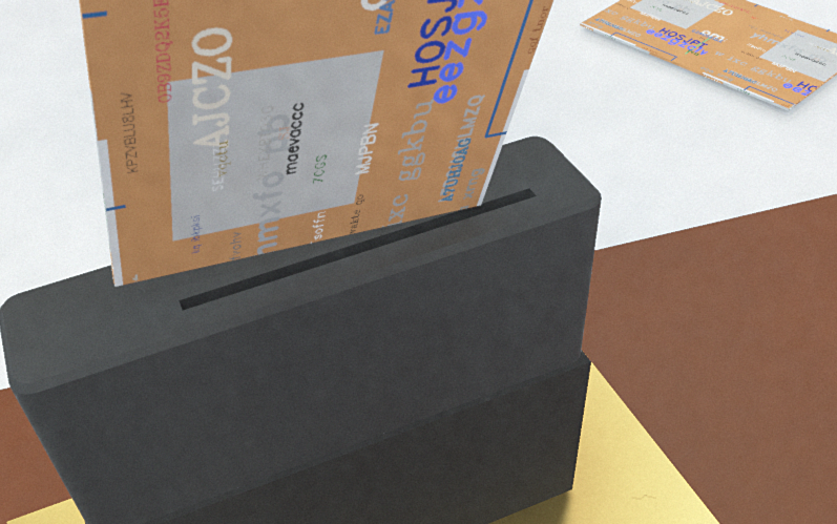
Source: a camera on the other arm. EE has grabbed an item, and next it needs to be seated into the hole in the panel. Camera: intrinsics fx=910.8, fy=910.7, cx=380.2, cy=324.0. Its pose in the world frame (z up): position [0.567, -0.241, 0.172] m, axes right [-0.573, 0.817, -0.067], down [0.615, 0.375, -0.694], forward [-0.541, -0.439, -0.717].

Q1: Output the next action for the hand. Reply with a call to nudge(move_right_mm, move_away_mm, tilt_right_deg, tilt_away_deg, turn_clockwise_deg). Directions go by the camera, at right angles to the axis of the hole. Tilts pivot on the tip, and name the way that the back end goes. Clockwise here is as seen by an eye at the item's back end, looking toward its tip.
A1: nudge(7.5, 3.4, -12, 9, 2)
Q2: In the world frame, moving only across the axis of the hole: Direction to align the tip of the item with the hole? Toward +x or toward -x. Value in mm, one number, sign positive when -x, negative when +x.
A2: 7.6
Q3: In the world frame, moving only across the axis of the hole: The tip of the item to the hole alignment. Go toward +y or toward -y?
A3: +y
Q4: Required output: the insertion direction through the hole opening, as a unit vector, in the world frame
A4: [0.00, 0.00, -1.00]
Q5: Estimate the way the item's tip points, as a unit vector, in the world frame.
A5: [0.02, -0.26, -0.97]
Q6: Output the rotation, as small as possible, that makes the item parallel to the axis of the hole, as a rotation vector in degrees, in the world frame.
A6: [15, 1, 0]
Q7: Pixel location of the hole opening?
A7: [364, 246]
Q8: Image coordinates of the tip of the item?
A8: [310, 241]
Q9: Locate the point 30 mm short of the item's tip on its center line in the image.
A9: [336, 66]
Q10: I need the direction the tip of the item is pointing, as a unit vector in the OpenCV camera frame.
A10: [-0.16, 0.58, 0.80]
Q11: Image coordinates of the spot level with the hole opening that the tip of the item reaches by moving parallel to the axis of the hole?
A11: [315, 268]
